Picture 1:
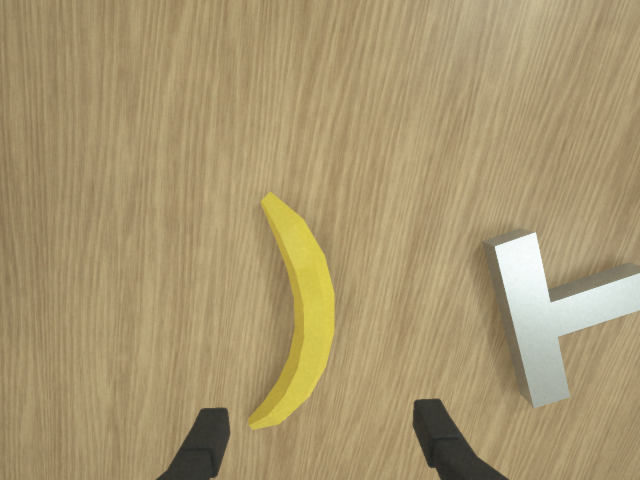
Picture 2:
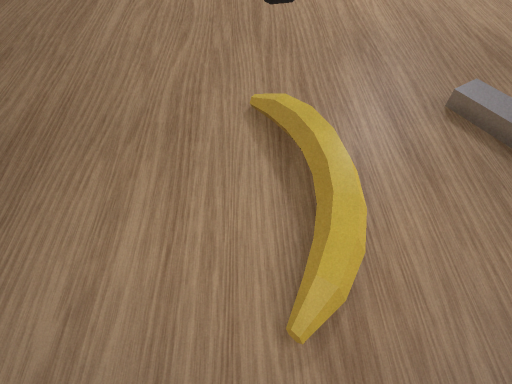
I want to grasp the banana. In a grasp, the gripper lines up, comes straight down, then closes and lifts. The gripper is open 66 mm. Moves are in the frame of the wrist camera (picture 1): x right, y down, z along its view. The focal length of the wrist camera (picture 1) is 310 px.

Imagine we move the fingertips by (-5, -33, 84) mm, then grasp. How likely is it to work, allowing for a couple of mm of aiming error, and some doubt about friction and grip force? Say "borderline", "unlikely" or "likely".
borderline

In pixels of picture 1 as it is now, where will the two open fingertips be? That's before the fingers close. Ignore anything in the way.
(259, 290) and (364, 286)
